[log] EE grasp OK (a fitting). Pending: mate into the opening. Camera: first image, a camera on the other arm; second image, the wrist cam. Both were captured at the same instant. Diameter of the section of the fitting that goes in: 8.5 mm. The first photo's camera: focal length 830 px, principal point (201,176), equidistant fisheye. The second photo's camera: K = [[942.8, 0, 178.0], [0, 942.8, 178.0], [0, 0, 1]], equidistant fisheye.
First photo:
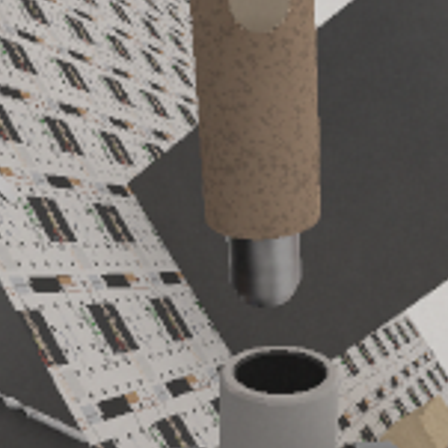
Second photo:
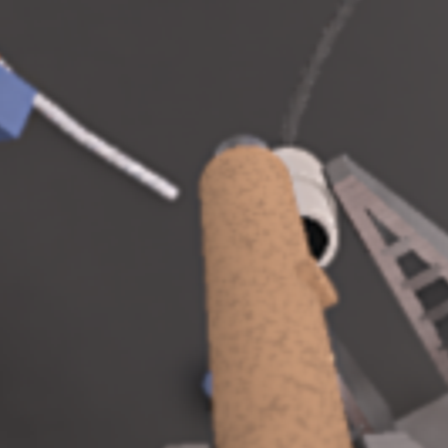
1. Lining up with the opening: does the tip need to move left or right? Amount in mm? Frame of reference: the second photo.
6.3 mm right

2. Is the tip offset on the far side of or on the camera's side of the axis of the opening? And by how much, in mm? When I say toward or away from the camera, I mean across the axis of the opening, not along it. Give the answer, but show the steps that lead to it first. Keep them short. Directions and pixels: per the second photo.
The second photo: tip at (241,154), opening at (300,242)
The first photo: tip at (266,294), opening at (280,370)
Let g be the gap along the axis, d the offset away from the second photo's camera, and s the offset to the right in the second photo
s ≈ -6.3 mm
In the second photo it looks -15.6 mm out along the axis: 0.45 g + 0.89 d + 0.04 s = -15.6
In the first photo it looks 9.3 mm out along the axis: 0.88 g - 0.45 d - 0.11 s = 9.3
Solving: g = 0.8 mm, d = -17.6 mm
=> 17.6 mm to the camera's side

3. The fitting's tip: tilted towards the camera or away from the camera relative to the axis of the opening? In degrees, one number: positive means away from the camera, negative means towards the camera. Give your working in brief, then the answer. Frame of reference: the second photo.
Tip at (241,154)
50 mm back along its center line: (271,360)
If it were straight, that would be at (266,315)
The difference has a component of 46.9 px away from the camera
At about 7.74 px/mm, that's 46.9 / 7.74 = 6.1 mm
Its rear end leans asin(6.1 / 50) = 7° that way, so its tip points towards the camera
=> -7
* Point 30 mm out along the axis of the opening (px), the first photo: (283,70)
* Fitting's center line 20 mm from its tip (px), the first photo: (259,136)
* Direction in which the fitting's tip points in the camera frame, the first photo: [0.07, 0.93, 0.35]
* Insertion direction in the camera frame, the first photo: [0.02, 0.97, 0.25]
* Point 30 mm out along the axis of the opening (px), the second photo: (324,338)
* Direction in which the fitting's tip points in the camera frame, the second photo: [-0.01, -0.48, 0.88]
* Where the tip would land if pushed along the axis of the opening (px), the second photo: (241,152)
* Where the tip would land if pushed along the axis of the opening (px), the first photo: (266,299)

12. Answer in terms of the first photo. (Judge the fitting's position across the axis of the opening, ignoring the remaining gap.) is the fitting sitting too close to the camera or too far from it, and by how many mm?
too far from the camera, 18.6 mm

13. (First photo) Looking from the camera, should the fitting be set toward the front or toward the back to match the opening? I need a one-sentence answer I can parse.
It should be set toward the front.

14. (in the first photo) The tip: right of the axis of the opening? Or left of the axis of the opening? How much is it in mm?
1.7 mm left

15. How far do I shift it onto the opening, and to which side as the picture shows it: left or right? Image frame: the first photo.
1.7 mm to the right
